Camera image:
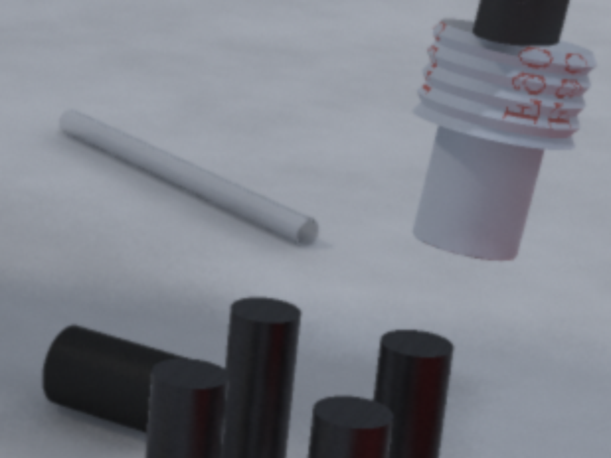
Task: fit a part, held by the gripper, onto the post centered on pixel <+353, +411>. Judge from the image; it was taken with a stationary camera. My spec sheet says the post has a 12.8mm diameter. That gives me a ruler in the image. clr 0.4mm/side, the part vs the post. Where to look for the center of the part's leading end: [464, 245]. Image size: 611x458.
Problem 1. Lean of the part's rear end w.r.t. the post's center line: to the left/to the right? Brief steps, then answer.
Bottom at [464, 245]
30 mm back along its center line: [509, 63]
If it were straight, that would be at [488, 63]
The difference has a component of 21.8 px to the right
At about 6.52 px/mm, that's 21.8 / 6.52 = 3.3 mm
Its rear end leans asin(3.3 / 30) = 6° that way, so its bottom points to the left
So: Right

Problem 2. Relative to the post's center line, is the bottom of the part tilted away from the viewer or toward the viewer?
Toward

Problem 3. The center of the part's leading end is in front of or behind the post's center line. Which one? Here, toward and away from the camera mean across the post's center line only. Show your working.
Bottom at [464, 245], post at [353, 411]
Gap along the axis ≈ 24.9 mm
Pushed straight on, it lands at [445, 387]
Its miss has a component of 36.3 px away from the viewer
Scale that way ≈ 2.38 px/mm
Offset = 36.3 / 2.38 = 15.3 mm
So: Behind
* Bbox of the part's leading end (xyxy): [412, 229, 516, 261]
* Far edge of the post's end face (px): [355, 396]
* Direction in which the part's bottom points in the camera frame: [-0.19, 0.95, 0.26]
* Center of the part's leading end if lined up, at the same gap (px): [370, 265]
